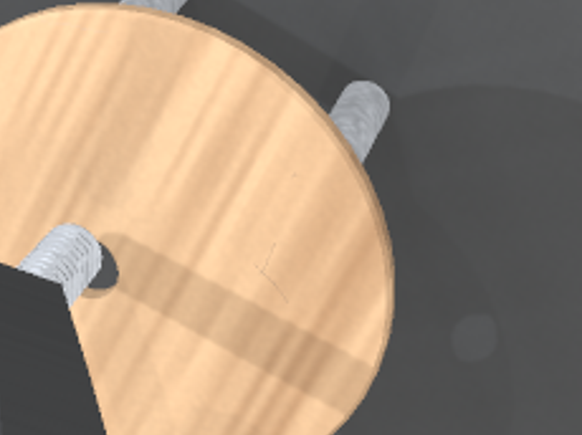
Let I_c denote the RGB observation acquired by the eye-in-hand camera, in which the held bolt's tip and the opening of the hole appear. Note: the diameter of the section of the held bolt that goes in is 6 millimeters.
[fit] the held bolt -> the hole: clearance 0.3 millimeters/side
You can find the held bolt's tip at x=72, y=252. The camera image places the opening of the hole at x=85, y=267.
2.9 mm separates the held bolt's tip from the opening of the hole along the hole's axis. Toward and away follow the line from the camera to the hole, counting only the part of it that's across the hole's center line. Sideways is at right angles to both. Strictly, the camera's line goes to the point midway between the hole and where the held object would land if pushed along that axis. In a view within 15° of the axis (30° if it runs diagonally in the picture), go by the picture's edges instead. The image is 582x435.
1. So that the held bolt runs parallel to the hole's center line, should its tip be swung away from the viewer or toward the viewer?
Toward

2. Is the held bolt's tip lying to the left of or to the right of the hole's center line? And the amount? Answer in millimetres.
1.7 mm left

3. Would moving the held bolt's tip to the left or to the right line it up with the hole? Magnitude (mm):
1.7 mm right
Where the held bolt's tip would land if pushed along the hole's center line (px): x=83, y=237
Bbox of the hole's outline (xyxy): [53, 235, 118, 298]
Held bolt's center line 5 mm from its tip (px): x=55, y=272
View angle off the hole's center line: 37 deg

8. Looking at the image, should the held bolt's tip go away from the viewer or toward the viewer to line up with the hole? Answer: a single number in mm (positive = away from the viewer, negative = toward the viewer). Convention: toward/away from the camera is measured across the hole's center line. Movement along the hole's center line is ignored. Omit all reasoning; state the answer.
+2.5
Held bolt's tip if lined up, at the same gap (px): x=74, y=282
